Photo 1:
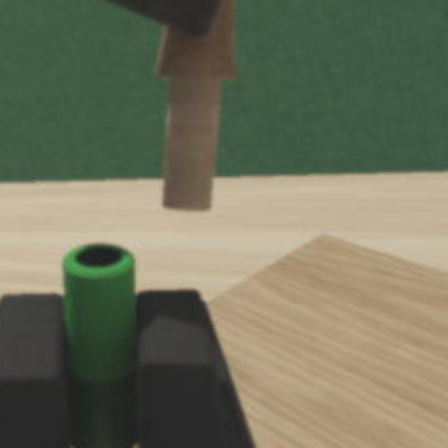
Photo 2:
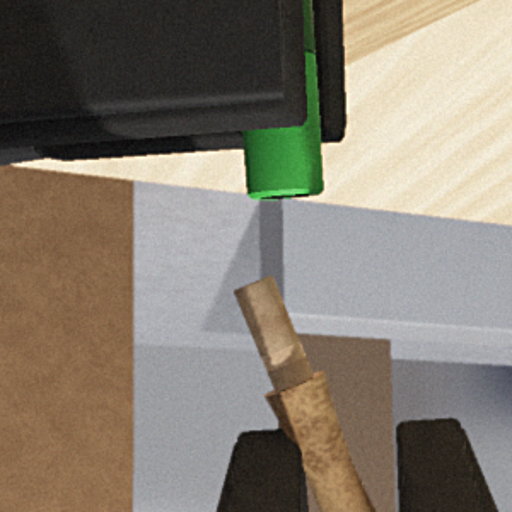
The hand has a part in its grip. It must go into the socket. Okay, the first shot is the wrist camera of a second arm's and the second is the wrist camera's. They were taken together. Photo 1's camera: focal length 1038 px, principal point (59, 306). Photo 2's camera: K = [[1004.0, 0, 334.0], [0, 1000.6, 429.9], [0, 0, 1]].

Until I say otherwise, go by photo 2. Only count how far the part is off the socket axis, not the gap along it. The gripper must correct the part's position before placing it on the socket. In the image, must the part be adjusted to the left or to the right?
To the right

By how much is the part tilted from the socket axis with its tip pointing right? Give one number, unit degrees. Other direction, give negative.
-18

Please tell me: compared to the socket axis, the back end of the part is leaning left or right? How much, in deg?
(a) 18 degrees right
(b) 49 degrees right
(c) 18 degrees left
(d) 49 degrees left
a

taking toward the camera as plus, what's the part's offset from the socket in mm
-10.1 mm

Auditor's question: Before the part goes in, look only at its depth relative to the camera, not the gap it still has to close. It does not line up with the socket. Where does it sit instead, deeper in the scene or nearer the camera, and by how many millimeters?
Deeper in the scene, 10.1 mm

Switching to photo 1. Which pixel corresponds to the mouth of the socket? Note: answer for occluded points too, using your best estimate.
(98, 257)

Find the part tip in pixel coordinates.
(186, 208)

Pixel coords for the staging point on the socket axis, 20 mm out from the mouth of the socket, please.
(93, 68)

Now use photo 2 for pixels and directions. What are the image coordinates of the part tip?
(252, 282)

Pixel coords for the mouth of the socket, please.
(286, 196)

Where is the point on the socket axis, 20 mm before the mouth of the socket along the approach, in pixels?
(300, 395)

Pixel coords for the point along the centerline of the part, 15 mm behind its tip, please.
(304, 407)

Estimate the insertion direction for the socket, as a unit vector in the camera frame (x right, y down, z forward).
[-0.07, -0.98, -0.16]

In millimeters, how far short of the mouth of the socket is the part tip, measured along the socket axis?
8.4 mm

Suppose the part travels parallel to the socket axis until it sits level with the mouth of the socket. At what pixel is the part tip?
(246, 205)

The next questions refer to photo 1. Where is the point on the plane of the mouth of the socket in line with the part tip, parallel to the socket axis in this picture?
(184, 286)

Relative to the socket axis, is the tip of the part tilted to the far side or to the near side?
Near side
